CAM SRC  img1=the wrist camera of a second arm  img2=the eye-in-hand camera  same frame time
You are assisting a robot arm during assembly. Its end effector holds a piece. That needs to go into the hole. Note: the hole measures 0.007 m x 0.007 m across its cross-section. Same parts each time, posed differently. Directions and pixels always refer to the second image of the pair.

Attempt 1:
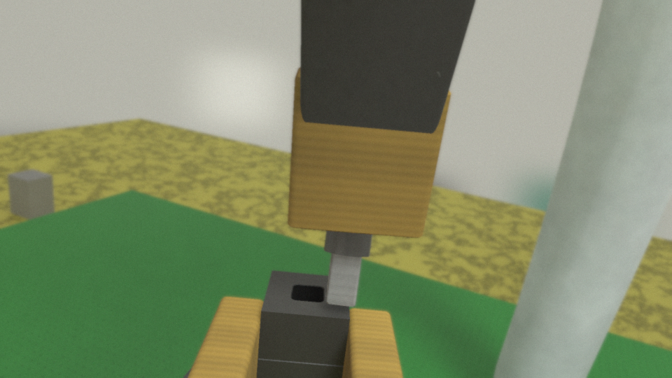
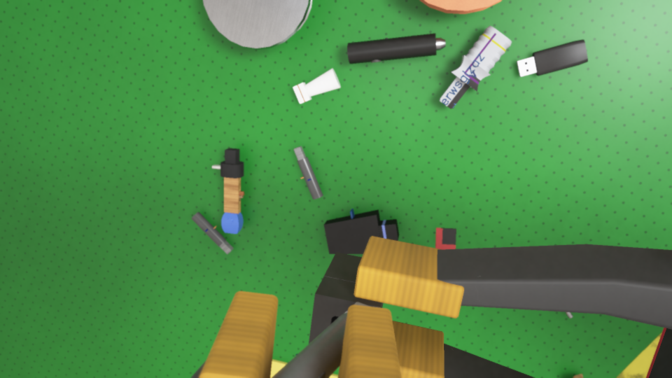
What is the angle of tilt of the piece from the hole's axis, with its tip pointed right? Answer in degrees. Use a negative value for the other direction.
15.9
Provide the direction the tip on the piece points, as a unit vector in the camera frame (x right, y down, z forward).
[0.44, -0.17, 0.88]

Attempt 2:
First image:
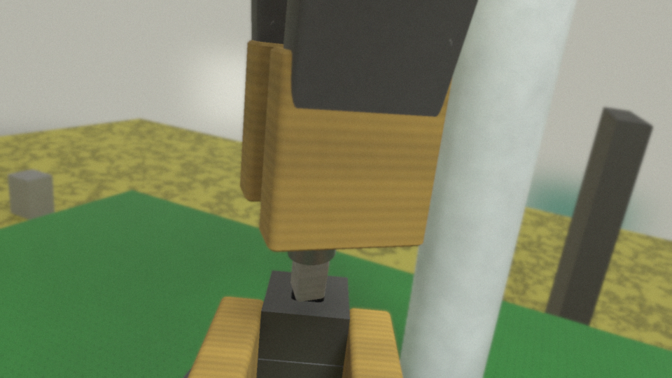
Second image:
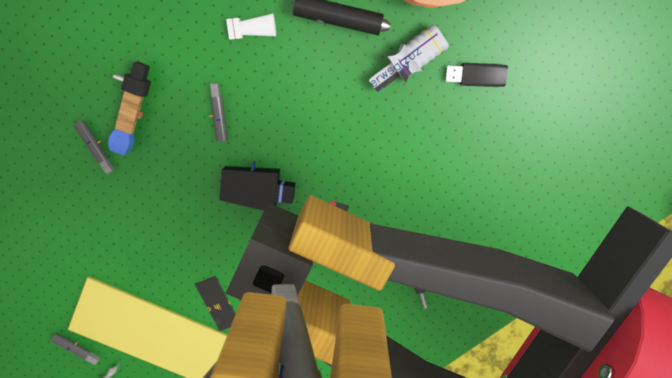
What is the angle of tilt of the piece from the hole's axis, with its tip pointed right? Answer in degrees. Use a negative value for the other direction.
-15.4
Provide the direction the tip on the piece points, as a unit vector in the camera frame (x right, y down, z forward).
[-0.23, -0.39, 0.89]
